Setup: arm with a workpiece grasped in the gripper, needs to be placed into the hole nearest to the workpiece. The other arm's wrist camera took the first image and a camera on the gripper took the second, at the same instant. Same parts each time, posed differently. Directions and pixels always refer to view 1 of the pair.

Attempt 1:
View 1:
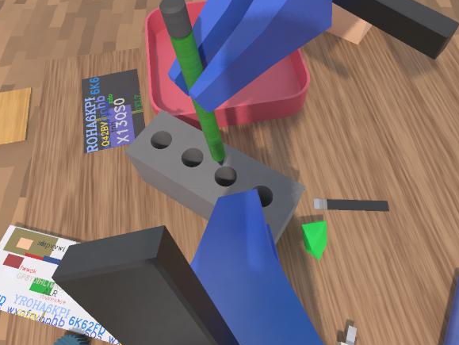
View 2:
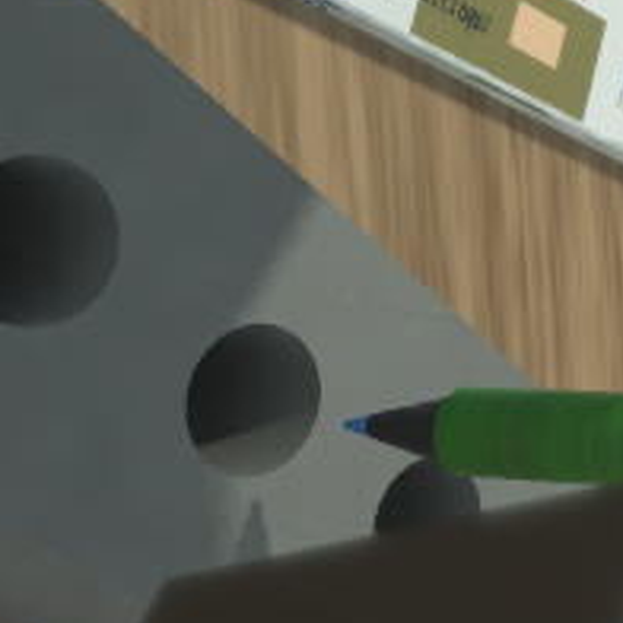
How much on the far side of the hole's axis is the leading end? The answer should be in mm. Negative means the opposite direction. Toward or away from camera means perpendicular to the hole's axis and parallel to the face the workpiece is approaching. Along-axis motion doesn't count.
1.9

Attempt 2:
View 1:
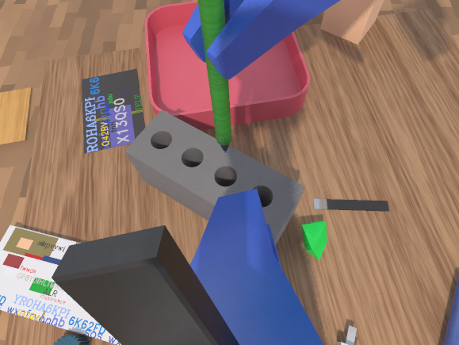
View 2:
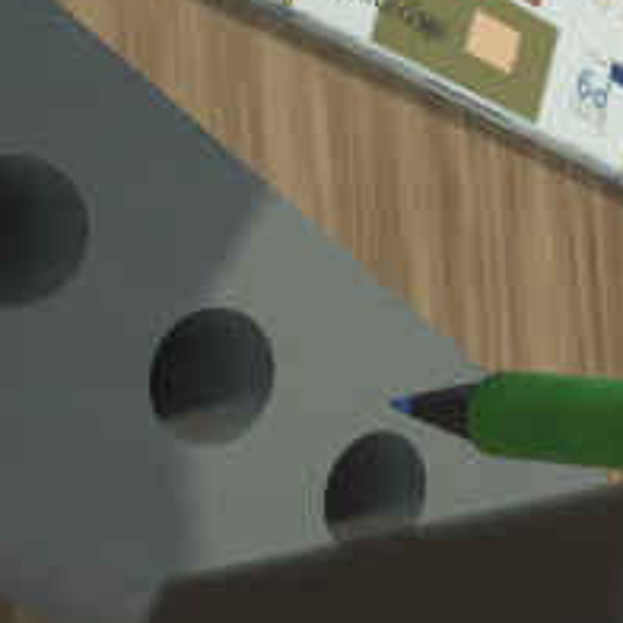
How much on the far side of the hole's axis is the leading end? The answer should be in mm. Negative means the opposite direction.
0.9

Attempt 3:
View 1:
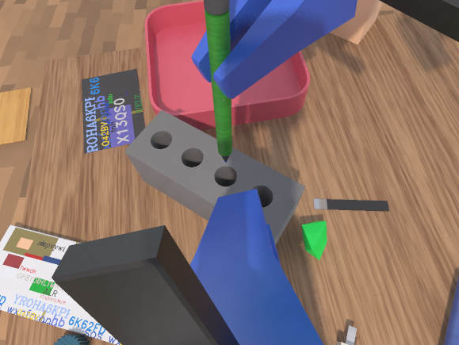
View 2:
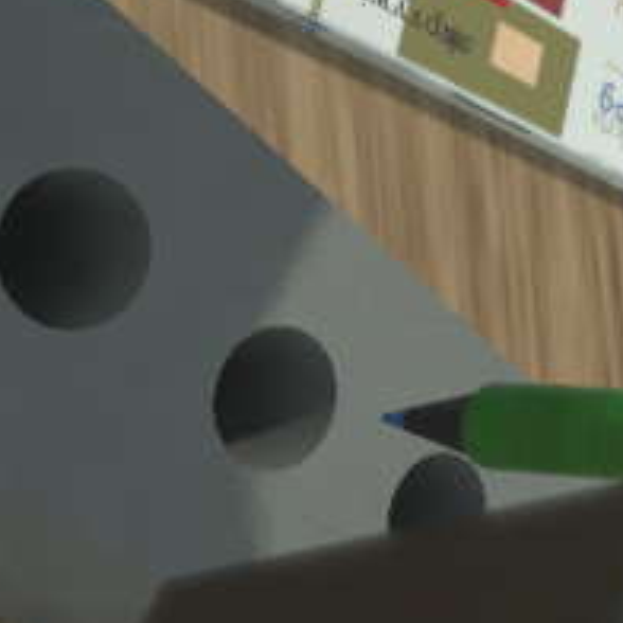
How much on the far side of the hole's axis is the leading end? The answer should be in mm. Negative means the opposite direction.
1.3
